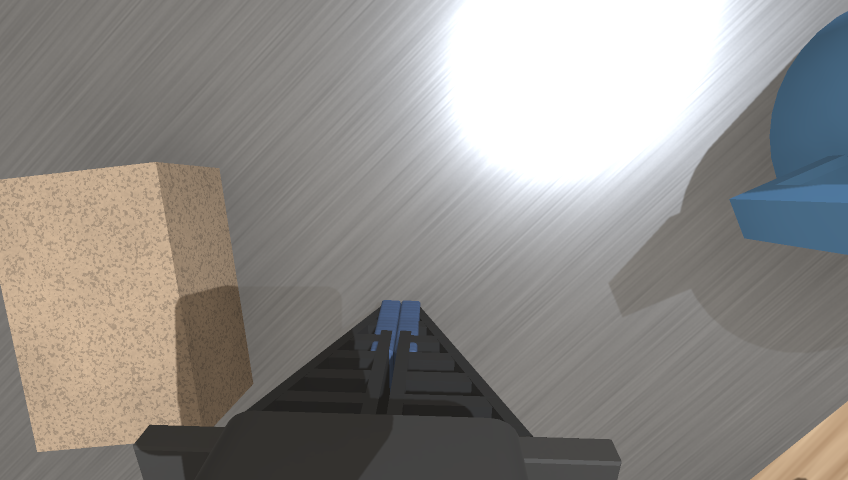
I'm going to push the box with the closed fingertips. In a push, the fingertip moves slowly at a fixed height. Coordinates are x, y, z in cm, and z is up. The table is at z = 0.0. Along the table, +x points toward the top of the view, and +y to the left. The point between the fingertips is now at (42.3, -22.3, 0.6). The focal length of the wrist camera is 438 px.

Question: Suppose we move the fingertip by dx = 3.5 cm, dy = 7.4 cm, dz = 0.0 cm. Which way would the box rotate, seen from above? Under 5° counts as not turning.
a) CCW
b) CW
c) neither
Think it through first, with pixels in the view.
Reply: The push goes from (401, 320) to (167, 212).
In the view, it goes mostly left.
The center of mass is at (136, 298). Projected to the push's height, it's at (158, 289).
The push's line passes above the center of mass.
Pushing left, above the center of mass, turns it counterclockwise.
Answer: a
